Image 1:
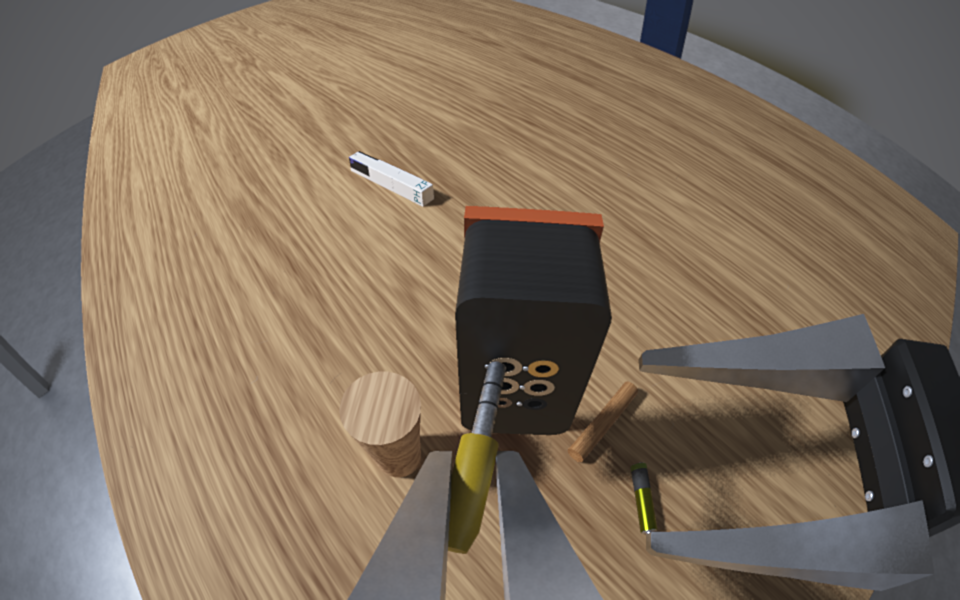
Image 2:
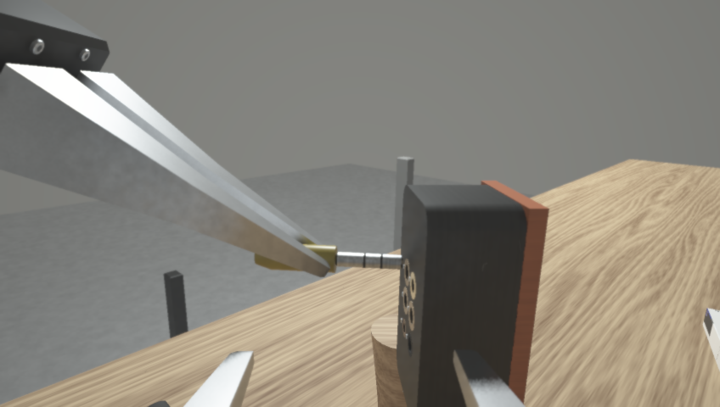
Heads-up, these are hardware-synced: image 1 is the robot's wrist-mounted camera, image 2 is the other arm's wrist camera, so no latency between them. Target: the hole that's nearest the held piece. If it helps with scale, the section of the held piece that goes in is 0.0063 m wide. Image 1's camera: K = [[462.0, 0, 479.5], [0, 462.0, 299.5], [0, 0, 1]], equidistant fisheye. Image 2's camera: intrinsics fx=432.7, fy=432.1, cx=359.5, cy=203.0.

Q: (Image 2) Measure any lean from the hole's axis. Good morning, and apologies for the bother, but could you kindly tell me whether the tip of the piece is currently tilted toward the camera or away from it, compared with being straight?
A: Toward
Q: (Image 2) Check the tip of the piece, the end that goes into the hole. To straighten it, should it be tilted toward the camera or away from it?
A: Away from it
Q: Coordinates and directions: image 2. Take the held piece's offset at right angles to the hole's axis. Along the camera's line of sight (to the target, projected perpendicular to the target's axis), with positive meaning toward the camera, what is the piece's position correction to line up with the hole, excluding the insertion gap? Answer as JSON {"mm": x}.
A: {"mm": 1.3}
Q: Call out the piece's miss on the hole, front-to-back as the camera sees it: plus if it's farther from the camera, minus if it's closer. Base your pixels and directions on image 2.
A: +1.3 mm
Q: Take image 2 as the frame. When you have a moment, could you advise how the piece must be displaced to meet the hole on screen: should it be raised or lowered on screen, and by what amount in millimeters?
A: Lowered, 4.3 mm
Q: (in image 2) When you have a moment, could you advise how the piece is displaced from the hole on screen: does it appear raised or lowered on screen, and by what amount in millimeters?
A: Raised, 4.3 mm
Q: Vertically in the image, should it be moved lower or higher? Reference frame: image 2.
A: Lower
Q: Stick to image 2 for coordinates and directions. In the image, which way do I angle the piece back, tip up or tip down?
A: Tip up
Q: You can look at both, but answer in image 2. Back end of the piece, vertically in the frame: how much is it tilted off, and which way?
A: 3°, up
